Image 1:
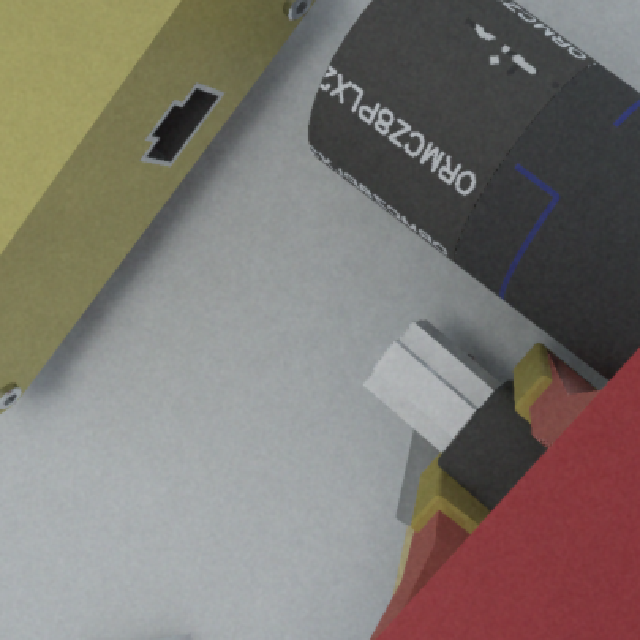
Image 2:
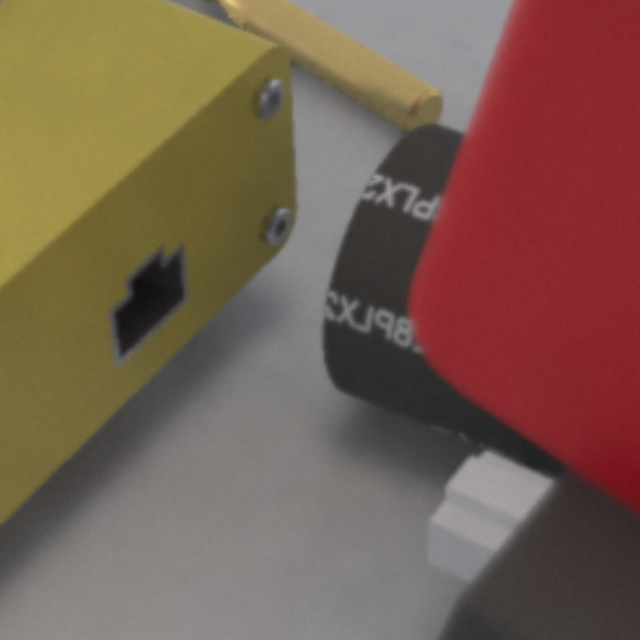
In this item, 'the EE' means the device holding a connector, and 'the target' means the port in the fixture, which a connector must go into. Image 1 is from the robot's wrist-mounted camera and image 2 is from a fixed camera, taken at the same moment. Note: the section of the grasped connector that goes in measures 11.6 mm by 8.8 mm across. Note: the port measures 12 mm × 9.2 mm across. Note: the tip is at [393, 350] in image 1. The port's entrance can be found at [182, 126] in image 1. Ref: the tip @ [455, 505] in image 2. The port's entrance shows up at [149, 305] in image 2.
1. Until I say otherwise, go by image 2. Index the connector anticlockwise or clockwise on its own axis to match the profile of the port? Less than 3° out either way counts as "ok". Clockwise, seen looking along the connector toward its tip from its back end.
ok
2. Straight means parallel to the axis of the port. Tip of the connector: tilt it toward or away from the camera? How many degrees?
Away, 2°
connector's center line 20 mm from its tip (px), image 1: [500, 442]
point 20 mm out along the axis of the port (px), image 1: [285, 219]
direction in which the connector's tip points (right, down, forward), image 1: [-0.76, -0.65, 0.05]
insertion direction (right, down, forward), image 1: [-0.74, -0.67, 0.07]
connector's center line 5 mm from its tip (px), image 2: [496, 524]
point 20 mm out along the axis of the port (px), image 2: [297, 373]
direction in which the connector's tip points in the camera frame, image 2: [-0.85, -0.41, 0.32]
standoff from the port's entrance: 42.9 mm
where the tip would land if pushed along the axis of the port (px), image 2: [128, 351]
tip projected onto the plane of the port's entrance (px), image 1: [177, 153]
